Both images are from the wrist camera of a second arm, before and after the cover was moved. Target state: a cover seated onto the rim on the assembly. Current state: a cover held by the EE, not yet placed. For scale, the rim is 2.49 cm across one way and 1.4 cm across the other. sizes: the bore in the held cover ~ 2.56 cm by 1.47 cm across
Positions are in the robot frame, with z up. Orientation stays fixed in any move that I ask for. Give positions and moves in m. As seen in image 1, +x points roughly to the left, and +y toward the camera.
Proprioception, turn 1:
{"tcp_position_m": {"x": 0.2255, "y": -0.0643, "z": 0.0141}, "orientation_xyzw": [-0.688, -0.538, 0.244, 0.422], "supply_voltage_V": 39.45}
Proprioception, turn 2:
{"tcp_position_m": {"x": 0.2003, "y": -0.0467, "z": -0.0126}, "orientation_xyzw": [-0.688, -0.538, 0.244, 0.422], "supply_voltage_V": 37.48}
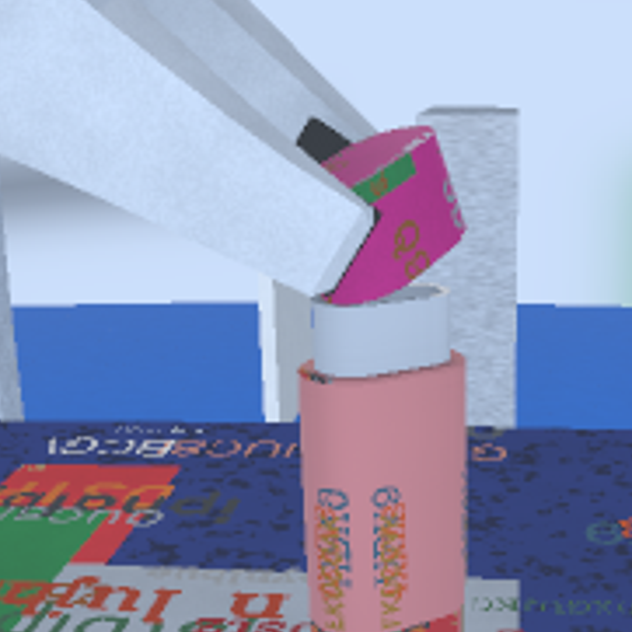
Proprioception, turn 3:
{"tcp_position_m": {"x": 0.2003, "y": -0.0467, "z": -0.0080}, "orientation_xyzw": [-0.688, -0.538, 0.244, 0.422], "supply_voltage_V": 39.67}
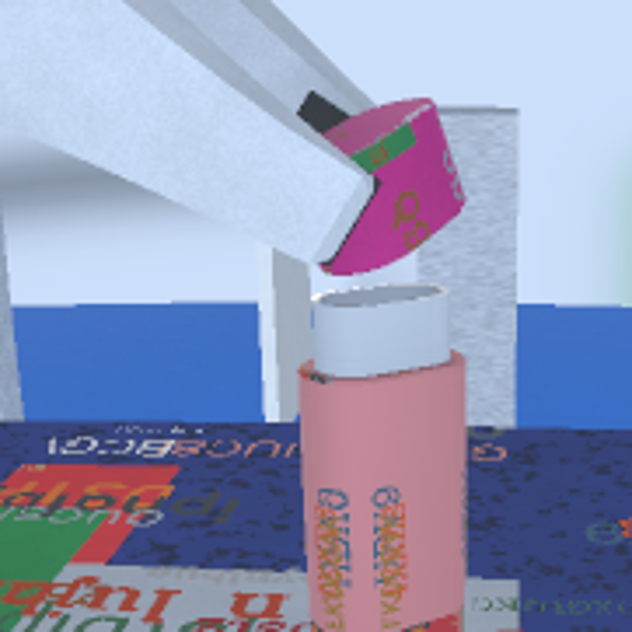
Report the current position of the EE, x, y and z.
{"x": 0.2003, "y": -0.0467, "z": -0.0080}
